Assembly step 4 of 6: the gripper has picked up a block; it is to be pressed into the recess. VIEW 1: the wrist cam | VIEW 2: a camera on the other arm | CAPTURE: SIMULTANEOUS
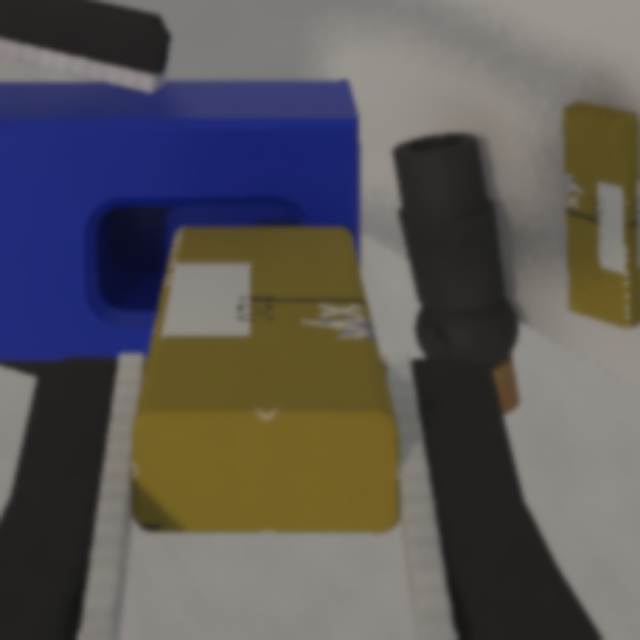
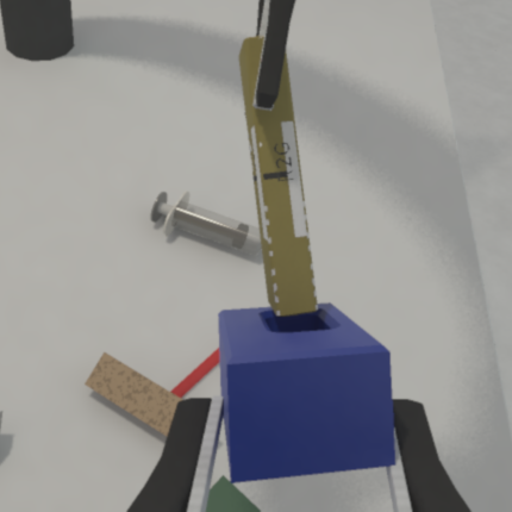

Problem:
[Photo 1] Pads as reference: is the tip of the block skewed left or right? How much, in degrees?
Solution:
0 degrees

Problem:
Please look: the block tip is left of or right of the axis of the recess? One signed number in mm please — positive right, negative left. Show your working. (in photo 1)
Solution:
Tip at (263, 265), recess at (199, 262)
Gap along the axis ≈ 1.5 mm
Pushed straight in, it lands at (263, 261)
Its miss has a component of 64.0 px right
Scale that way ≈ 8.49 px/mm
Offset = 64.0 / 8.49 = 7.5 mm
So: 7.5

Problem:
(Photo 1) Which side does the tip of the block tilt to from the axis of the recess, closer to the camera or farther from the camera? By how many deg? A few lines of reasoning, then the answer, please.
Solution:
Tip at (263, 265)
50 mm back along its center line: (264, 421)
If it were straight, that would be at (269, 470)
The difference has a component of 47.9 px closer to the camera
At about 11.63 px/mm, that's 47.9 / 11.63 = 4.1 mm
Its tail end leans asin(4.1 / 50) = 5° that way, so its tip points farther from the camera
So: 5 degrees farther

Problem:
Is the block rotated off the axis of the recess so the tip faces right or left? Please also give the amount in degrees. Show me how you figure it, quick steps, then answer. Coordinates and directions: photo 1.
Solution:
Tip at (263, 265)
50 mm back along its center line: (264, 421)
If it were straight, that would be at (269, 470)
The difference has a component of 6.4 px left
At about 11.82 px/mm, that's 6.4 / 11.82 = 0.5 mm
Its tail end leans asin(0.5 / 50) = 1° that way, so its tip points right
So: 1 degree right
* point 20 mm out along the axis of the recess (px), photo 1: (193, 327)
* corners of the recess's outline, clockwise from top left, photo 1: (95, 209), (301, 208), (302, 315), (96, 315)
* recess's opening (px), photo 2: (297, 319)
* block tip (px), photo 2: (291, 306)
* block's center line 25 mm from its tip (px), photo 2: (278, 199)
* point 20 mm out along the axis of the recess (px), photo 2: (293, 227)
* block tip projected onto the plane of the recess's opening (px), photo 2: (292, 313)
